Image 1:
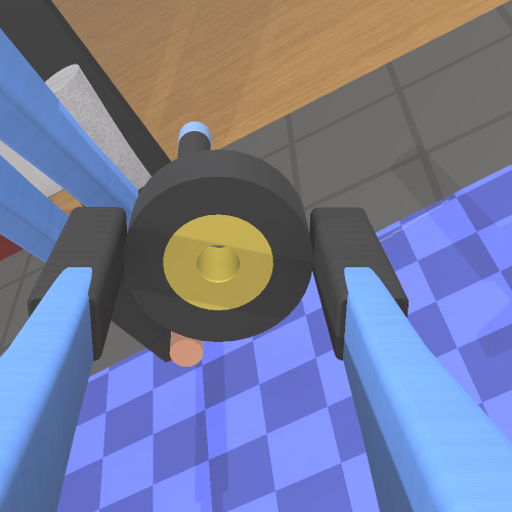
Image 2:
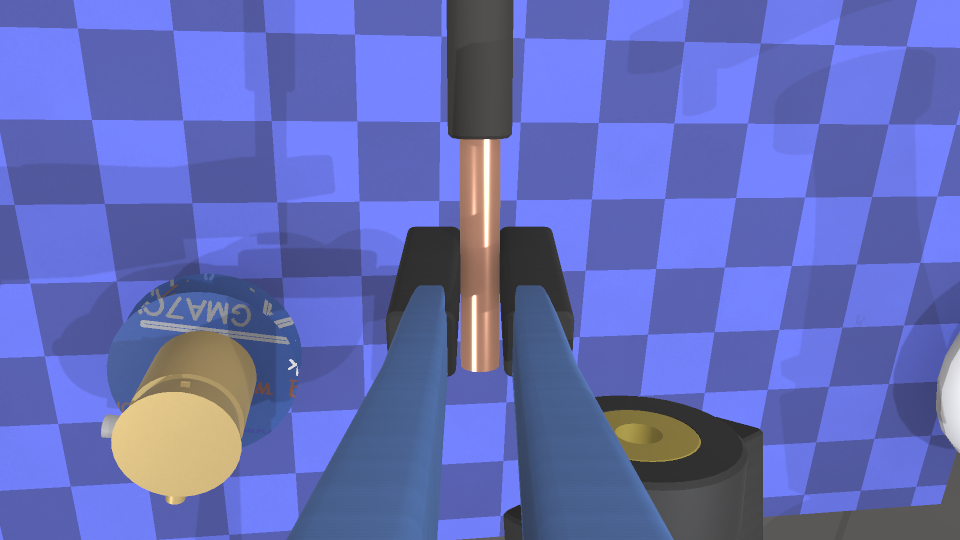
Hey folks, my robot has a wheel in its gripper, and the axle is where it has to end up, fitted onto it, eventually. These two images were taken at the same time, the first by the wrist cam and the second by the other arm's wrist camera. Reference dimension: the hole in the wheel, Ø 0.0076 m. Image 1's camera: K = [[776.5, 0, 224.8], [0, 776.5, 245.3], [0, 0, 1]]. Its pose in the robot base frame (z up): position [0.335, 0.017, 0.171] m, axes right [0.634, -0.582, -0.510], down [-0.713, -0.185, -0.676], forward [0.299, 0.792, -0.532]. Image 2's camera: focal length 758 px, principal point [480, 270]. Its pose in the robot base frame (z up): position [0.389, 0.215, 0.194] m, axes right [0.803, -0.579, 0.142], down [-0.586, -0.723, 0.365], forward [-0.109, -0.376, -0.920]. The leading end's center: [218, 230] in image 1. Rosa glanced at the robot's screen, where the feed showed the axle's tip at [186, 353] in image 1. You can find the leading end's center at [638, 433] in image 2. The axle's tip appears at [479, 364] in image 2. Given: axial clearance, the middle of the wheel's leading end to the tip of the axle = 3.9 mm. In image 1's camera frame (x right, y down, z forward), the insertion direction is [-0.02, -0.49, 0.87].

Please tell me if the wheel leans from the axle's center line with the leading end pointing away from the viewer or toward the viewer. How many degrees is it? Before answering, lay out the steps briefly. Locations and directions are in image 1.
Leading end at [218, 230]
10 mm back along its center line: [218, 255]
If it were straight, that would be at [219, 256]
The difference has a component of 0.5 px toward the viewer
At about 4.85 px/mm, that's 0.5 / 4.85 = 0.1 mm
Its tail end leans asin(0.1 / 10) = 1° that way, so its leading end points away from the viewer
=> Away, 1°

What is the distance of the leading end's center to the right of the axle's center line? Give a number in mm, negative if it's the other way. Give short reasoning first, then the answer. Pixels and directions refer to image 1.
Leading end at [218, 230], axle at [186, 353]
Gap along the axis ≈ 3.9 mm
Pushed straight on, it lands at [218, 220]
Its miss has a component of 30.4 px to the right
Scale that way ≈ 4.89 px/mm
Offset = 30.4 / 4.89 = 6.2 mm
=> 6.2

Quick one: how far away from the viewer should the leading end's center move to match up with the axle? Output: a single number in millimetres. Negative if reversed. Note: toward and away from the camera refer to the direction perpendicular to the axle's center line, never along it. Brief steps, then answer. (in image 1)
Image 1: leading end at [218, 230], axle at [186, 353]
Image 2: leading end at [638, 433], axle at [479, 364]
Let g be the gap along the axis, d the offset away from image 1's camera, and s the offset to the right in image 1
s ≈ 6.2 mm
In image 1 it looks -23.4 mm out along the axis: 0.6 g + 0.8 d - 0.02 s = -23.4
In image 2 it looks 11.0 mm out along the axis: 0.93 g - 0.28 d - 0.24 s = 11.0
Solving: g = 3.8 mm, d = -32.0 mm
=> 32.0
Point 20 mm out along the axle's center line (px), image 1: [183, 416]
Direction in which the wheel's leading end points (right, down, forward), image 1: [0.00, -0.48, 0.88]
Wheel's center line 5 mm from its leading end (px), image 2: [637, 462]
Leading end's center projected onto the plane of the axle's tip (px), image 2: [640, 411]

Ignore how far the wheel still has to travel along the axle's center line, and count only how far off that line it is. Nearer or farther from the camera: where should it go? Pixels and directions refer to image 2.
farther

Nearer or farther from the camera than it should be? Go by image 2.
nearer
